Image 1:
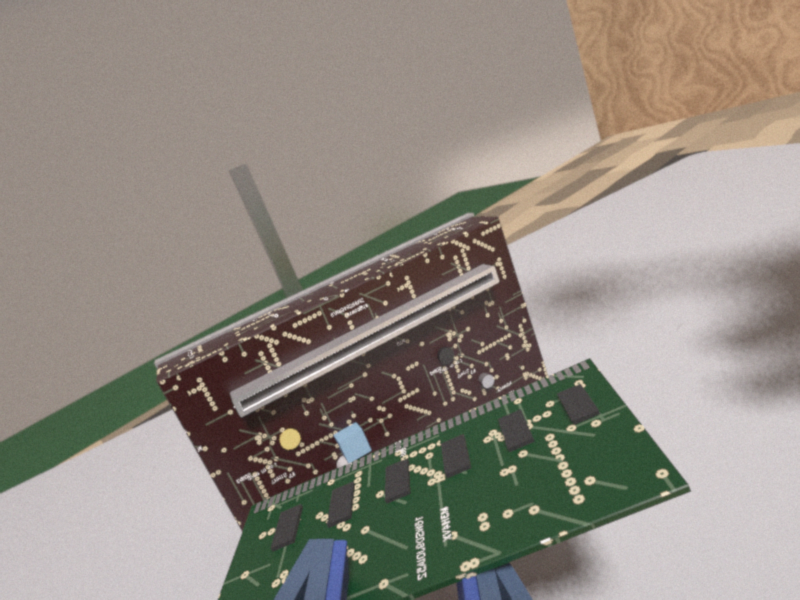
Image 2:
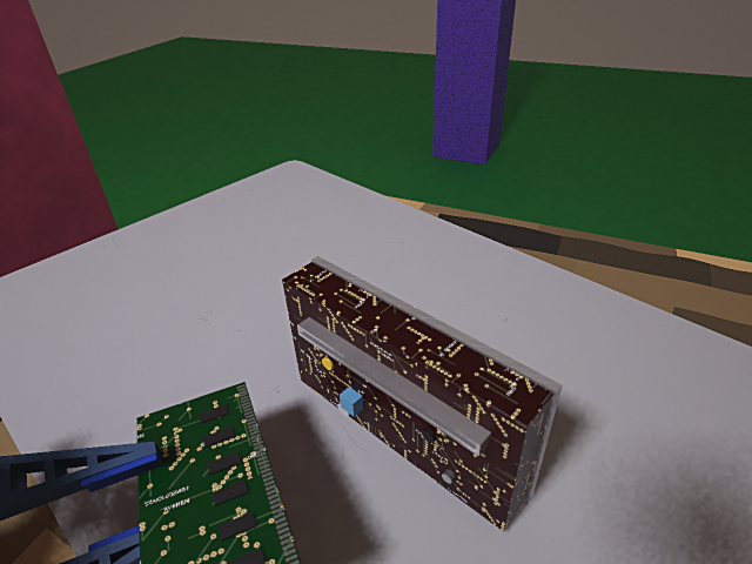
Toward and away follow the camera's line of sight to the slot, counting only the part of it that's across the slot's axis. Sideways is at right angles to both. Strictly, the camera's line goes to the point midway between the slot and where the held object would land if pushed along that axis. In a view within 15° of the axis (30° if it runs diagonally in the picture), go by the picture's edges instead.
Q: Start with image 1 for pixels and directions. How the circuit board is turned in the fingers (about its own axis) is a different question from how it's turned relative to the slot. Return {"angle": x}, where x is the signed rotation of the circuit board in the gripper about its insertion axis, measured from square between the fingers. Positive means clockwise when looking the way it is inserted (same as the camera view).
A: {"angle": -26}
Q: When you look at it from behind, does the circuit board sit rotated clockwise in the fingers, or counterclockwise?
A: counterclockwise
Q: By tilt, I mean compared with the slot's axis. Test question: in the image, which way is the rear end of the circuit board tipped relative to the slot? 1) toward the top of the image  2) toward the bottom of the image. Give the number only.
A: 2
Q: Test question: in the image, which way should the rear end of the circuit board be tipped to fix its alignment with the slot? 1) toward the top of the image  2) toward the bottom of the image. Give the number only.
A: 1
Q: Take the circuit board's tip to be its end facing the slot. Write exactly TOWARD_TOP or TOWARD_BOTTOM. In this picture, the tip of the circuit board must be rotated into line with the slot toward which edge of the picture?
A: TOWARD_BOTTOM
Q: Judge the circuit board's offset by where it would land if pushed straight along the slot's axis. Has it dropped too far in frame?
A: Yes
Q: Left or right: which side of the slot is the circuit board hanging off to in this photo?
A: left
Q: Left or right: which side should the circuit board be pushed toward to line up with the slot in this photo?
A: right
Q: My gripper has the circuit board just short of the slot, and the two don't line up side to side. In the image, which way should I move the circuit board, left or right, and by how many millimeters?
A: Right, 7.6 mm
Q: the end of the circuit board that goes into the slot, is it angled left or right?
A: right
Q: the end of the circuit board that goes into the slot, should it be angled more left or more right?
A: left
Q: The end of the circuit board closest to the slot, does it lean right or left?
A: It leans right.
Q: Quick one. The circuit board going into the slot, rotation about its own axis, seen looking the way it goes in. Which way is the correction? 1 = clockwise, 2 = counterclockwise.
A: 1
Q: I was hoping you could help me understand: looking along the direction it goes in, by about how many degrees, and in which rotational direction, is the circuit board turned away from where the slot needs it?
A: 7° counterclockwise
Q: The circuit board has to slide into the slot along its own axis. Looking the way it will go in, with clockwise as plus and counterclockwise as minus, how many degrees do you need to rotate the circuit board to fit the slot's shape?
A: +7°
